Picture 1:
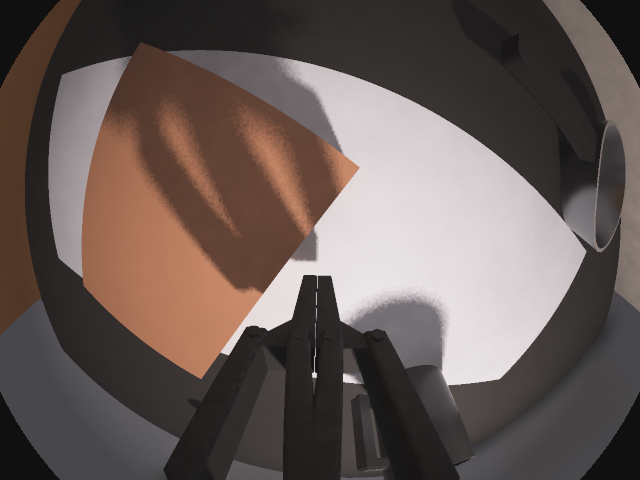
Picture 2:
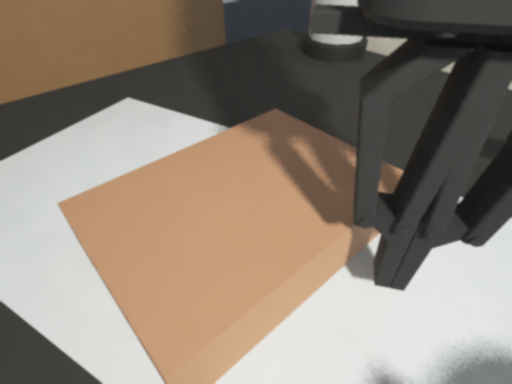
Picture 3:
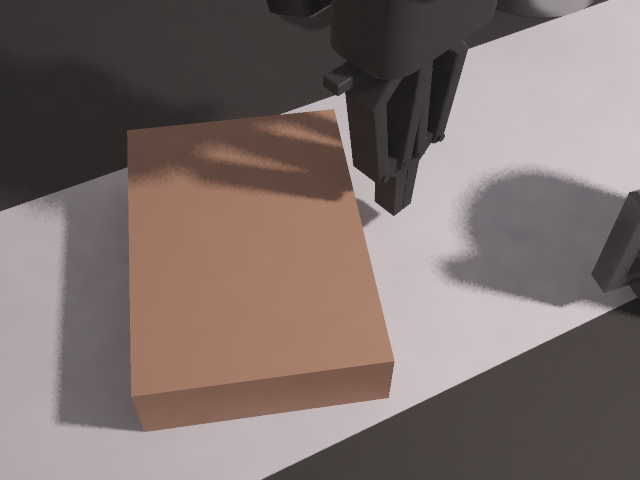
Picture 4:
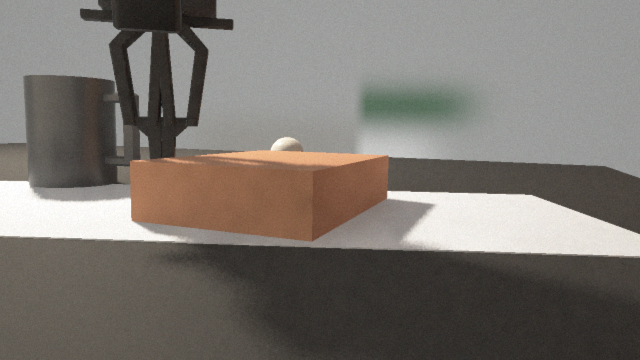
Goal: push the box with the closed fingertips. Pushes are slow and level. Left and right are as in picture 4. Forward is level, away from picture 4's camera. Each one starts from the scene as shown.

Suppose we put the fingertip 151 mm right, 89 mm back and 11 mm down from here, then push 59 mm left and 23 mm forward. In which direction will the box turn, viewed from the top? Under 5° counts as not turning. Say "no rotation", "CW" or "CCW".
CW

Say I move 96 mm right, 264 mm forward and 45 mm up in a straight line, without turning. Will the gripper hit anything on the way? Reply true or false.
false

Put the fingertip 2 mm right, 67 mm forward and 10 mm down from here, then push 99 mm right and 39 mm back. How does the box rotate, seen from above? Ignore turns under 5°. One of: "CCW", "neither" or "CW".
CW

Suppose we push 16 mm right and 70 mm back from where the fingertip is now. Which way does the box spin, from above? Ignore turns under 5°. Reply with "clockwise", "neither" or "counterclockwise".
counterclockwise

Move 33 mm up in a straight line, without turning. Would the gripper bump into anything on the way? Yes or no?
No

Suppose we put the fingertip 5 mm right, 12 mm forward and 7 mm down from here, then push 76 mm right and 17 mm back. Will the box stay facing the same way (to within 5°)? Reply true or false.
true
